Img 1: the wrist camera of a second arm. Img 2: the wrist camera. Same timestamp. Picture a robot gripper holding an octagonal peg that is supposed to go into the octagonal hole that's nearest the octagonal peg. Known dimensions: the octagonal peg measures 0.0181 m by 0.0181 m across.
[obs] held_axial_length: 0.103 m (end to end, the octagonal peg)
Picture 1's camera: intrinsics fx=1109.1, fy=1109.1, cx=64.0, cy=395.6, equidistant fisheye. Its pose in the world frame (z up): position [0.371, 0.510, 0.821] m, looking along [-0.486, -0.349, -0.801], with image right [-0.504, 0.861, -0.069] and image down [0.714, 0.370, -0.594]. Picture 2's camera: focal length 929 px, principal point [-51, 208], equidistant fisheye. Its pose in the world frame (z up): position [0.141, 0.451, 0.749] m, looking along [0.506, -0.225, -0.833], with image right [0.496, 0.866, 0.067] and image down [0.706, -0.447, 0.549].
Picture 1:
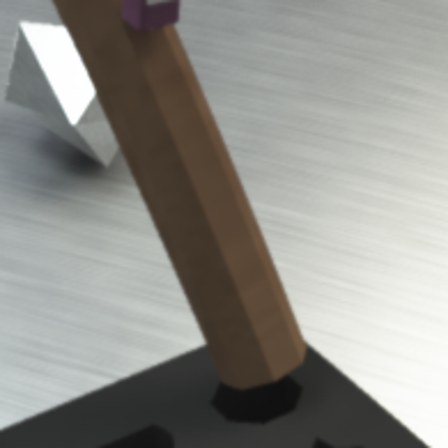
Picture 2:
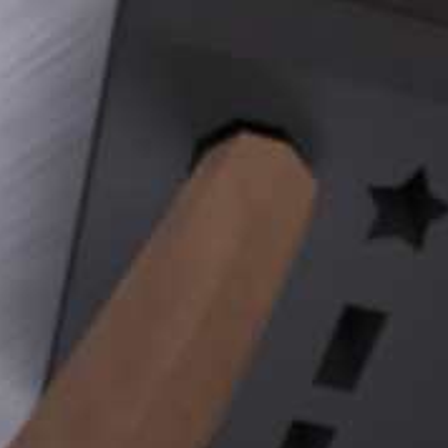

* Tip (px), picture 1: [264, 364]
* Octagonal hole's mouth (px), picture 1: [256, 395]
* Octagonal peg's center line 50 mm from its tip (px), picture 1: [174, 150]
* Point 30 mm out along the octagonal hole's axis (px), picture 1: [241, 277]
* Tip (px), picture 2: [258, 187]
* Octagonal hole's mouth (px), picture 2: [246, 174]
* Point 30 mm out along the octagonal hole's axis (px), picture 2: [248, 280]
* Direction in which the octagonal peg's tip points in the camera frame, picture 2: [0.52, -0.54, 0.66]
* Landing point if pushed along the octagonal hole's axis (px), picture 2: [256, 163]
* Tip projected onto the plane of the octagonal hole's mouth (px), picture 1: [268, 394]
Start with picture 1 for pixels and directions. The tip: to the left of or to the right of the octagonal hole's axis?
Right
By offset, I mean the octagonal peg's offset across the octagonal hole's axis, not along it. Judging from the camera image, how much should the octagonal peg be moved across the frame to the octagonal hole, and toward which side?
2.5 mm toward the left
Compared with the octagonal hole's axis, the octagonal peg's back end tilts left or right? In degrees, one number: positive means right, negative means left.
-14
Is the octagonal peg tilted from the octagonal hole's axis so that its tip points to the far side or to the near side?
Near side
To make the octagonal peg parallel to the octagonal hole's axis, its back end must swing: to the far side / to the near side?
Near side
